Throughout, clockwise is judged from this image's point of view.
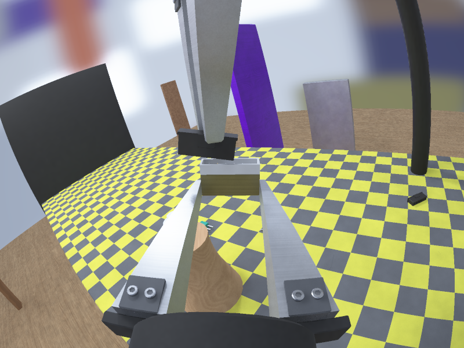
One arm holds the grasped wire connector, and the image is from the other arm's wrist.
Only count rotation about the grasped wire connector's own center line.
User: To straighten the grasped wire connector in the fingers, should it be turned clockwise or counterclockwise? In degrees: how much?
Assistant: counterclockwise, 23°
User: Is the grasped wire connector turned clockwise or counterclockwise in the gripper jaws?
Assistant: clockwise
